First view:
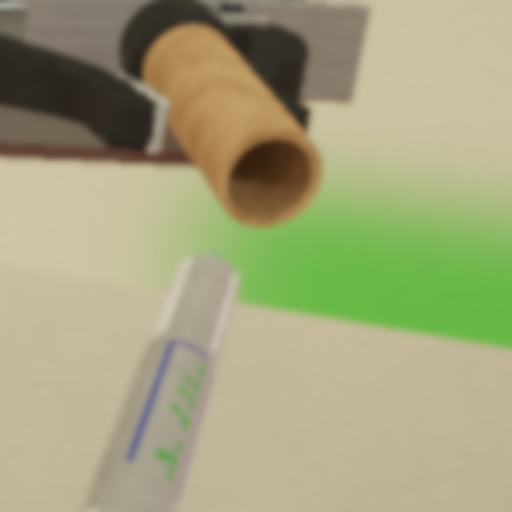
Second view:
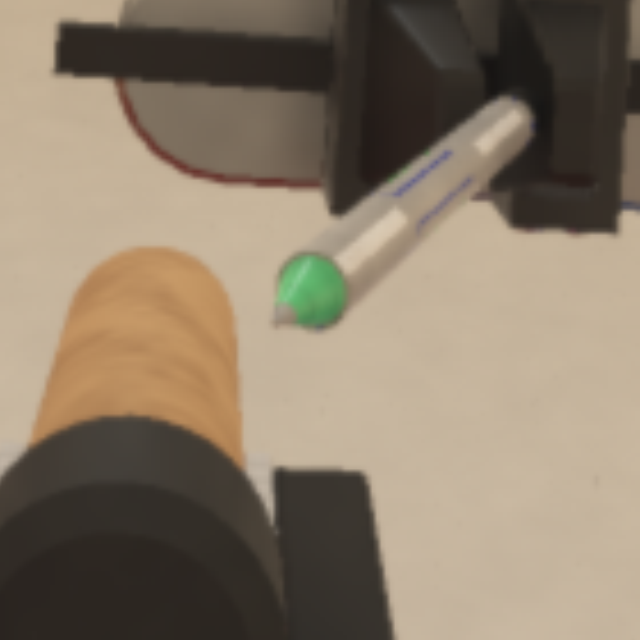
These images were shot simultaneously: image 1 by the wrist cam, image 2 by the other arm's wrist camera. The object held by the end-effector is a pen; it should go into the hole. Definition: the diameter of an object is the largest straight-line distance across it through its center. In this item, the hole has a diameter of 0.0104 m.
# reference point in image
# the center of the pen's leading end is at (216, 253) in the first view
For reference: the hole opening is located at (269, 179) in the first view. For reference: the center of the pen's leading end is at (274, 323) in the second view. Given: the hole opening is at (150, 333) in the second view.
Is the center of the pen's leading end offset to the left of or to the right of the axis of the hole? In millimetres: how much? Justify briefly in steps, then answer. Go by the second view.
Leading end at (274, 323), hole at (150, 333)
Gap along the axis ≈ 15.6 mm
Pushed straight in, it lands at (282, 381)
Its miss has a component of 131.1 px to the right
Scale that way ≈ 13.34 px/mm
Offset = 131.1 / 13.34 = 9.8 mm
Answer: 9.8 mm right
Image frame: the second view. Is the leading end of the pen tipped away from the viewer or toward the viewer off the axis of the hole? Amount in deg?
1 degree away
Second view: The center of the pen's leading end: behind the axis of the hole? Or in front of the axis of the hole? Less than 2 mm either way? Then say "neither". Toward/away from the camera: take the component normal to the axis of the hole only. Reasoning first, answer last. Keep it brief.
The second view: leading end at (274, 323), hole at (150, 333)
The first view: leading end at (216, 253), hole at (269, 179)
Let g be the gap along the axis, d the offset away from the second view's camera, and s the offset to the right in the second view
s ≈ 9.8 mm
In the second view it looks 1.8 mm out along the axis: 0.27 g - 0.95 d + 0.13 s = 1.8
In the first view it looks 3.3 mm out along the axis: 0.49 g + 0.57 d - 0.66 s = 3.3
Solving: g = 15.5 mm, d = 3.8 mm
Answer: behind
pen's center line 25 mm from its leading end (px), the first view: (186, 339)
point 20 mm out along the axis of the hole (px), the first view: (322, 249)
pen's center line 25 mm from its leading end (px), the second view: (360, 249)
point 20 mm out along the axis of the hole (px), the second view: (158, 267)
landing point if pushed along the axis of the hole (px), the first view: (183, 198)
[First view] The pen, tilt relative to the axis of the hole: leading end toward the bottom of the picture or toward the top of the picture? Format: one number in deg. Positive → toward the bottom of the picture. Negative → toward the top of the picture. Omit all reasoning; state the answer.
4
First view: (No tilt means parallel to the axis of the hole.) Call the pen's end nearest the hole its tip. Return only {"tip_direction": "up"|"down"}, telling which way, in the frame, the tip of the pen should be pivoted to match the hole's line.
{"tip_direction": "up"}
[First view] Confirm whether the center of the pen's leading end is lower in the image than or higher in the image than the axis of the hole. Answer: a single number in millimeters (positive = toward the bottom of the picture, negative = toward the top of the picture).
2.4
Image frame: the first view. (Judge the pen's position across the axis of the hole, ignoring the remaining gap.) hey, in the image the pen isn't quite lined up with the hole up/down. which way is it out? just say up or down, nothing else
down
